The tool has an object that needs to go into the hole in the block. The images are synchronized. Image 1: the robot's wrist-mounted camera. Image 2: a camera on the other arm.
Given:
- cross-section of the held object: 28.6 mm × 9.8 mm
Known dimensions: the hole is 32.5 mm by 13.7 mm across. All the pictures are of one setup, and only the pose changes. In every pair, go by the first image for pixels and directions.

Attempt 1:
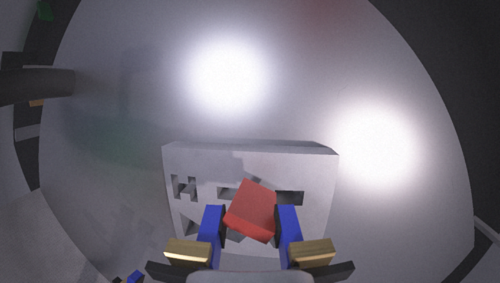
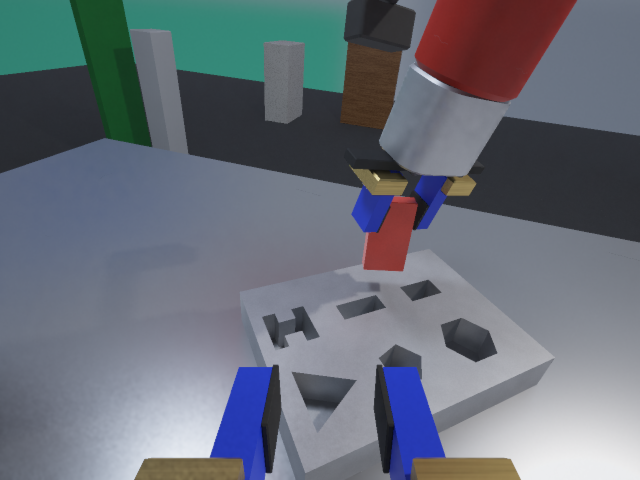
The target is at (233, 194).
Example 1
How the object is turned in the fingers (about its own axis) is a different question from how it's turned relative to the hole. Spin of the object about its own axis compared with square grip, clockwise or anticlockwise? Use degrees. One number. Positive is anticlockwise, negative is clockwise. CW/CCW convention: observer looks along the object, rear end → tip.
-25.6
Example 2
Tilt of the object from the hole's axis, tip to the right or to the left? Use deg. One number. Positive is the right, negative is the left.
0.8
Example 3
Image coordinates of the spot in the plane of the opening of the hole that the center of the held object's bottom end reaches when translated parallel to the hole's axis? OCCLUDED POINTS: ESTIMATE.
(259, 181)
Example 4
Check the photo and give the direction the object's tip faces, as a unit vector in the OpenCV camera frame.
[0.14, -0.17, 0.98]

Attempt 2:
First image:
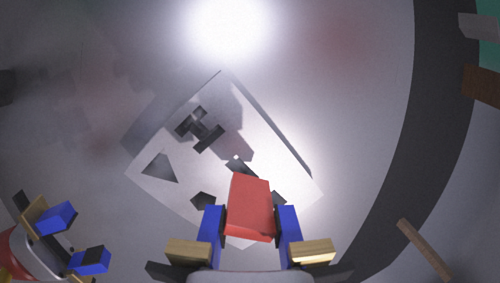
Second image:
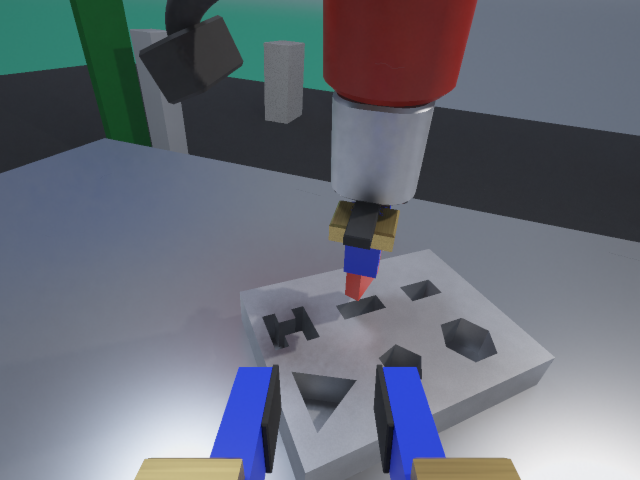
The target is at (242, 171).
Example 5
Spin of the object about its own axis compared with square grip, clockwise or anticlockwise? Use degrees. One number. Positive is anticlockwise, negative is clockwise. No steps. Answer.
-17.2
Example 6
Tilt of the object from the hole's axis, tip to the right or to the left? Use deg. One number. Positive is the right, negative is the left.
9.9
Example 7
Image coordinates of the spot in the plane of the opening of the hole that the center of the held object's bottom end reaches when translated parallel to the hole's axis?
(246, 168)
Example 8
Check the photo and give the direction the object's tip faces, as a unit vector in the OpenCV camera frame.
[0.00, -0.38, 0.92]

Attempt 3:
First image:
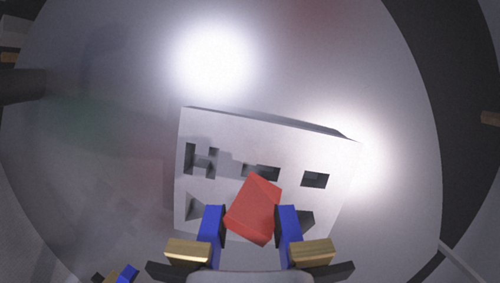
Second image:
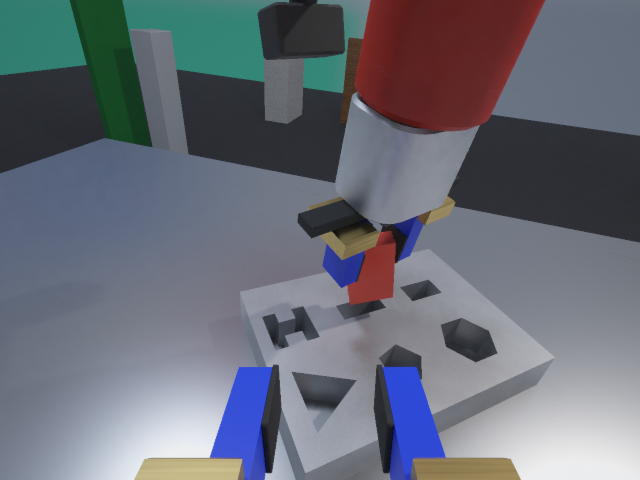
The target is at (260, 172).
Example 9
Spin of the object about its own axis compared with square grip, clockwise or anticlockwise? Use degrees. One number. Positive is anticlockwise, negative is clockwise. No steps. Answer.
-27.9
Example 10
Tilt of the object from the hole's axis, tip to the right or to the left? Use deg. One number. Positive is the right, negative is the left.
17.9
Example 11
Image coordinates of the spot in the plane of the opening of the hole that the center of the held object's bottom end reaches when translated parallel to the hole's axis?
(262, 177)
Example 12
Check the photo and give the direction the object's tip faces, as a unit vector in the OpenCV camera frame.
[0.25, -0.30, 0.92]

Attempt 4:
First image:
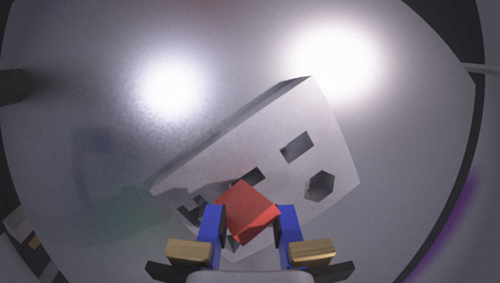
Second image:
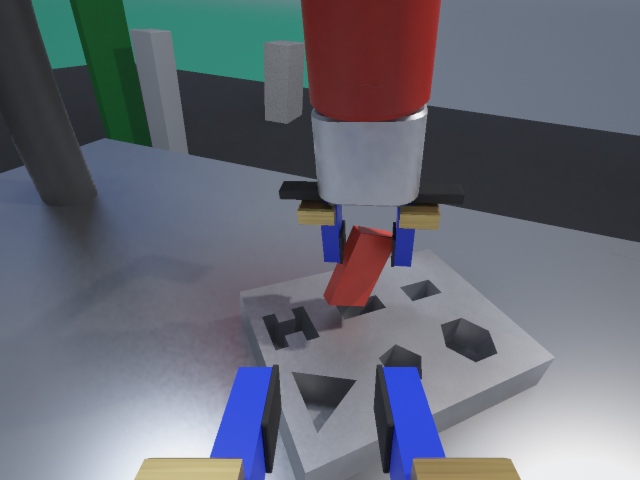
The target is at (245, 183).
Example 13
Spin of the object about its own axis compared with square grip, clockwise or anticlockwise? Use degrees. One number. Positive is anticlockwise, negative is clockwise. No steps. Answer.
35.3
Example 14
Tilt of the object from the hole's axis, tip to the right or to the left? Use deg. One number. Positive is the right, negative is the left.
-15.1
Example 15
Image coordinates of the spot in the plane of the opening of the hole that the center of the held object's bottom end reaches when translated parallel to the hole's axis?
(230, 189)
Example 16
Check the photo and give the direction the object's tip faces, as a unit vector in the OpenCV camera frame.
[-0.36, -0.07, 0.93]
